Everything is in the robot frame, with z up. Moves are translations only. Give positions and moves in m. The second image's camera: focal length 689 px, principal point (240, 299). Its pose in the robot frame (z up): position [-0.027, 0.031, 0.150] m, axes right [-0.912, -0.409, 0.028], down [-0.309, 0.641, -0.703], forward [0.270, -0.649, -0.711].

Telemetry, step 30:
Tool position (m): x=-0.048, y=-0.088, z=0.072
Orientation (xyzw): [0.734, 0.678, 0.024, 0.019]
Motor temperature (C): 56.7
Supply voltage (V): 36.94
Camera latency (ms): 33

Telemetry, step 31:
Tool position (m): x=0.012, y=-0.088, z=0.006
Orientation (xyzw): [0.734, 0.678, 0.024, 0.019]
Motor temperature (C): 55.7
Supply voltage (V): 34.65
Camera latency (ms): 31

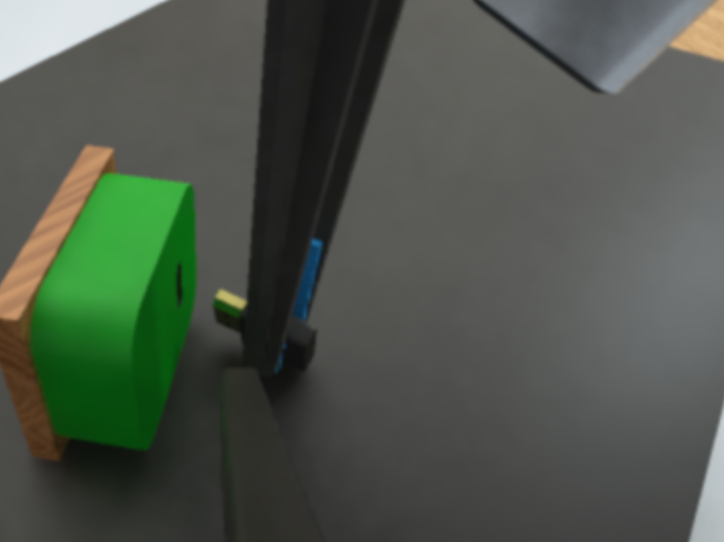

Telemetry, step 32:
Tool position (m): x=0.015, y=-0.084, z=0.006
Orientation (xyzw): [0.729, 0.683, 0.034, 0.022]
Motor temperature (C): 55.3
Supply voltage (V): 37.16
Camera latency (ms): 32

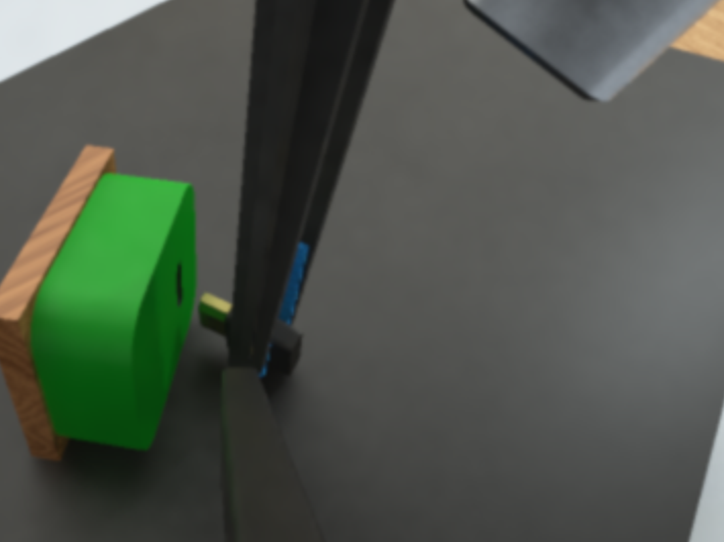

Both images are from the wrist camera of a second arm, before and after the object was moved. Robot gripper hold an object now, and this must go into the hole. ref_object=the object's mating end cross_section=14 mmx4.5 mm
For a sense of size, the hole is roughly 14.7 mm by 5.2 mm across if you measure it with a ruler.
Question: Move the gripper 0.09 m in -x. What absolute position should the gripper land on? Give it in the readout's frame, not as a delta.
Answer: x=-0.075, y=-0.084, z=0.006

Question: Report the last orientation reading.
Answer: [0.729, 0.683, 0.034, 0.022]

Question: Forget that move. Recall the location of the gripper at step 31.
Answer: x=0.012, y=-0.088, z=0.006
